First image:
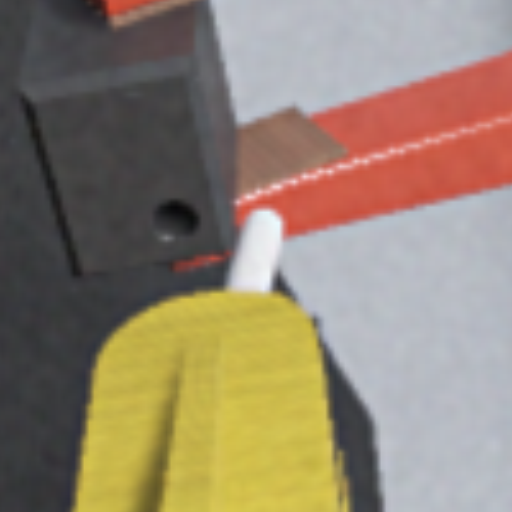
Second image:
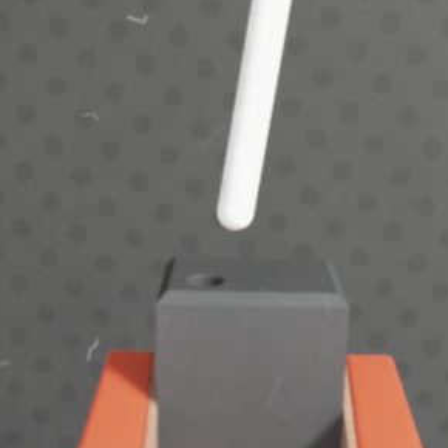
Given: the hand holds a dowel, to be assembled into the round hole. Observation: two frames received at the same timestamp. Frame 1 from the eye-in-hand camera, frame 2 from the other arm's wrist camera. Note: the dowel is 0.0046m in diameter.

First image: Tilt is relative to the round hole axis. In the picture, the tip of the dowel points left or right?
right

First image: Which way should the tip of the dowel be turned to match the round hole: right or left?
Left

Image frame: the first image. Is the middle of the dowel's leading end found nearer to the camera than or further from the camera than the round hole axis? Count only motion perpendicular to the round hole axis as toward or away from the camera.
nearer

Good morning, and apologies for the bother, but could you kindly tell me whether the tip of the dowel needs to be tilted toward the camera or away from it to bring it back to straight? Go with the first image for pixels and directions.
Toward

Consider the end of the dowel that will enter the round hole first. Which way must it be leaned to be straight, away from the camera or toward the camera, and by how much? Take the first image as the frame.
Toward the camera, 7°

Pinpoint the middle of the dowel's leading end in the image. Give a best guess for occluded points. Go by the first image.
(264,222)

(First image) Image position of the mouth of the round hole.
(175,221)

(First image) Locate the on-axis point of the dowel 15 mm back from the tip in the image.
(250,276)

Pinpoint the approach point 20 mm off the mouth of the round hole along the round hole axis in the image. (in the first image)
(171,311)

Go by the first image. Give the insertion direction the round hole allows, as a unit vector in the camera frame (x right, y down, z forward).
[0.00, -0.58, 0.81]

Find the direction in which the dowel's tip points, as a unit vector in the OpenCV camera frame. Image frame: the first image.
[0.13, -0.47, 0.87]

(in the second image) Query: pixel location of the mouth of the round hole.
(205,280)

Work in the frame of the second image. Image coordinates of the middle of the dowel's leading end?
(232,228)

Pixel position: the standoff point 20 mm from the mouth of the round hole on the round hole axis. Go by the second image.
(206,144)

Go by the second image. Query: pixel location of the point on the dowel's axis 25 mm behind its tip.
(265,32)

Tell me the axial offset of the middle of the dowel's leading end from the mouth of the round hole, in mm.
10.7 mm

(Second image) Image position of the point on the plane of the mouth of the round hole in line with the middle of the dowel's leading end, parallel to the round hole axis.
(231,306)

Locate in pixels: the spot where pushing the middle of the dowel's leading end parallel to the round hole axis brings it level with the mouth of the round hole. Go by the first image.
(262,177)
